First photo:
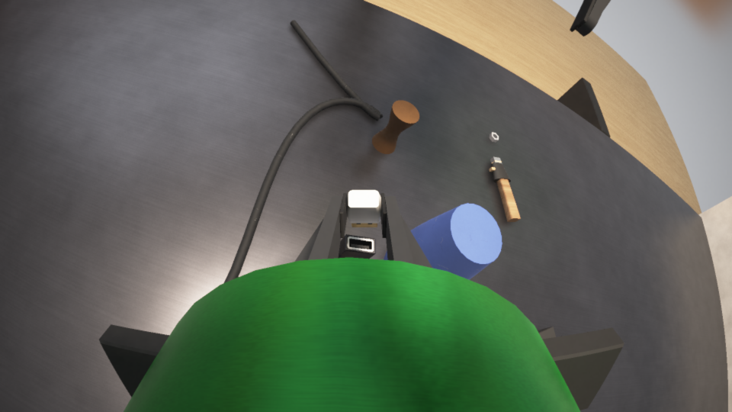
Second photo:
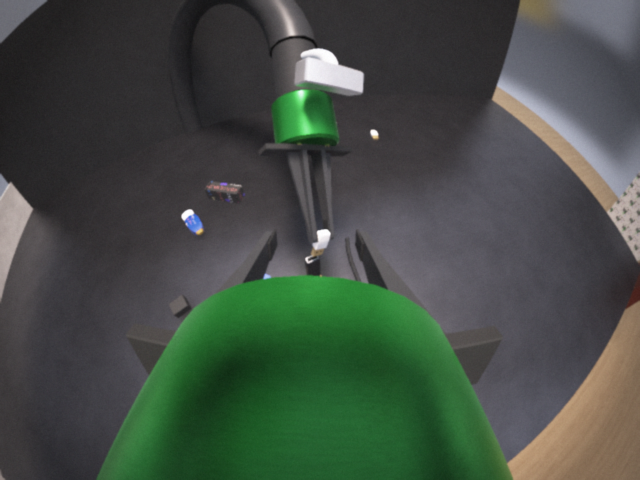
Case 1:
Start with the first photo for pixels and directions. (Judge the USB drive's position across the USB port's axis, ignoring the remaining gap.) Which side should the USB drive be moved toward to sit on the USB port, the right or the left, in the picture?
right

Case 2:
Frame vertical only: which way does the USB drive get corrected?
Toward the bottom

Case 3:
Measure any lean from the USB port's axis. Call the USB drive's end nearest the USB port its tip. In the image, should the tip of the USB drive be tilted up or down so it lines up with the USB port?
down

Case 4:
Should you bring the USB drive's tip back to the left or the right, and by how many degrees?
The left, 21°
